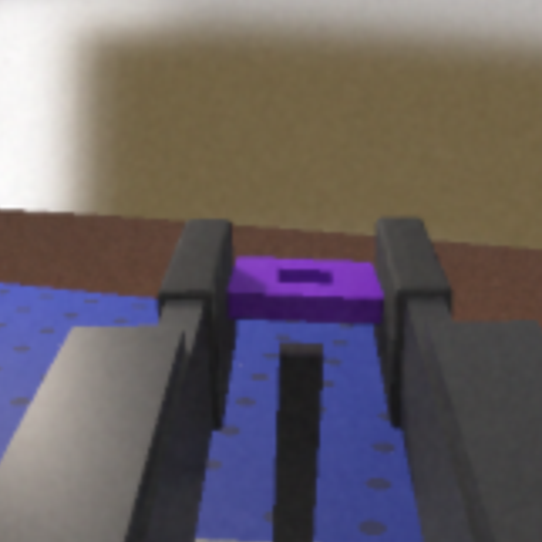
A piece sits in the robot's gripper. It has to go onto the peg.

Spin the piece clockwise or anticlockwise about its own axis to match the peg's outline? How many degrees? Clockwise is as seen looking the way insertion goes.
0.0°
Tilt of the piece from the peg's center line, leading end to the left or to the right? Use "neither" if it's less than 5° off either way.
neither
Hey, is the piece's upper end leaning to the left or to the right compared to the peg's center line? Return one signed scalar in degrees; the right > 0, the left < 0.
-0.2
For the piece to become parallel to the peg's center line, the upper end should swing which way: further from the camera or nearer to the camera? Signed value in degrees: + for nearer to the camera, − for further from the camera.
-0.1
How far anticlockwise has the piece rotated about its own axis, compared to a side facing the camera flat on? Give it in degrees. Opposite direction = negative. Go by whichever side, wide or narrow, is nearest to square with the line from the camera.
1.1
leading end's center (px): [304, 301]
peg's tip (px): [301, 349]
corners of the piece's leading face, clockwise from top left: [237, 280], [369, 285], [382, 325], [225, 319]
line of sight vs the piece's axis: 74.2°
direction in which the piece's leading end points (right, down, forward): [-0.05, 0.97, 0.23]
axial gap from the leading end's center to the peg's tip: 10.1 mm
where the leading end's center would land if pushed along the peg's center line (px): [301, 349]
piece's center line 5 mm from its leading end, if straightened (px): [305, 276]
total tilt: 0.2°
